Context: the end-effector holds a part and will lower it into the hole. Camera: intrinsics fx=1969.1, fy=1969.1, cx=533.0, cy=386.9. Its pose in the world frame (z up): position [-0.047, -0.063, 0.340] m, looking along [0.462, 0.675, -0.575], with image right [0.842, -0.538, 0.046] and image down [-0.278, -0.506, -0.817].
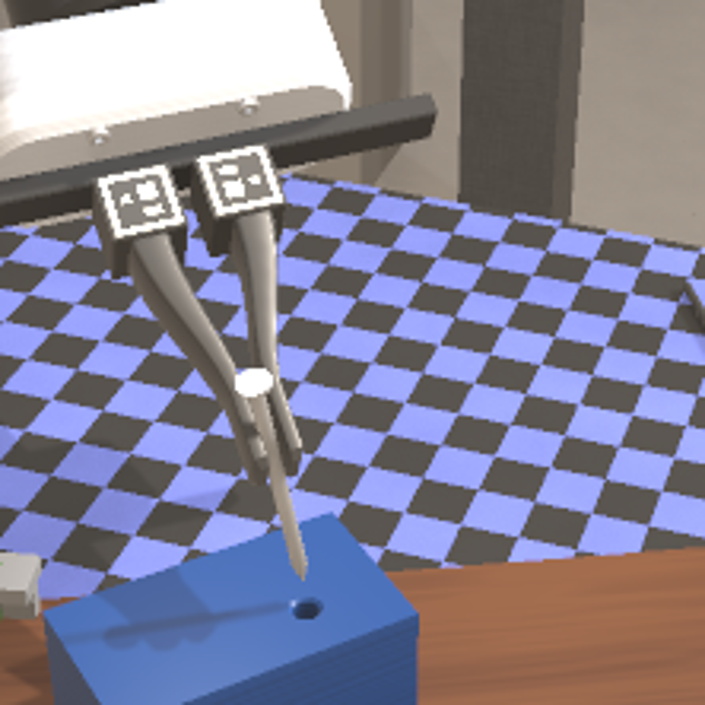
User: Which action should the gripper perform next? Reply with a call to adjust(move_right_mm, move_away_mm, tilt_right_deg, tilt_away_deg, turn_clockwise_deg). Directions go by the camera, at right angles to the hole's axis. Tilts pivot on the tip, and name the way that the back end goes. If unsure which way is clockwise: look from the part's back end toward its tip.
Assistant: adjust(0.4, -1.3, 8, 9, 0)
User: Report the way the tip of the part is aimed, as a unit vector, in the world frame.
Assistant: [0.19, 0.07, -0.98]
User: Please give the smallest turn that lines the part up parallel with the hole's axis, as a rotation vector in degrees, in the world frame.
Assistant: [-4, 11, 0]
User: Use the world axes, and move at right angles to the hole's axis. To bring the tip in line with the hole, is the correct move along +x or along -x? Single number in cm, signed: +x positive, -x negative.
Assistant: 0.0
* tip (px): (303,579)
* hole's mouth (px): (306,608)
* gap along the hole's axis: 0.8 cm
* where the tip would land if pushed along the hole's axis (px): (304,604)
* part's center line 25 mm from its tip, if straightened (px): (301,494)
